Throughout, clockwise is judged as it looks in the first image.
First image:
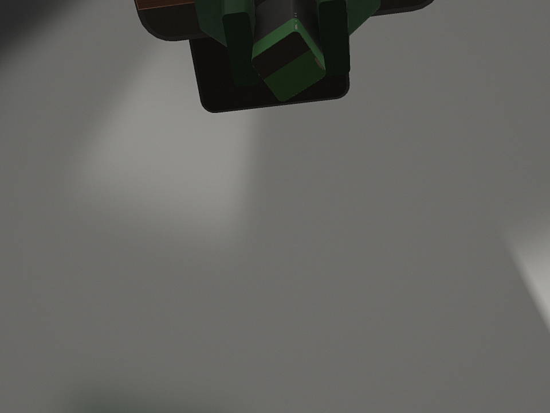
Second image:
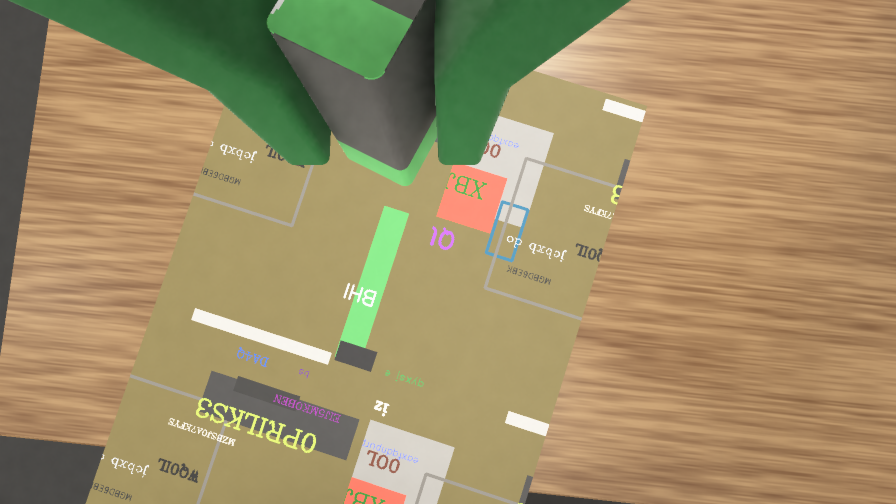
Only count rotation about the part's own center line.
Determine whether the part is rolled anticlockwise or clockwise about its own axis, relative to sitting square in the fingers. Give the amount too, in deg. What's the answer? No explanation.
27° anticlockwise

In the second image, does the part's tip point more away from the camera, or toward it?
away

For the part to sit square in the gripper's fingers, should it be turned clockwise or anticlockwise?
clockwise
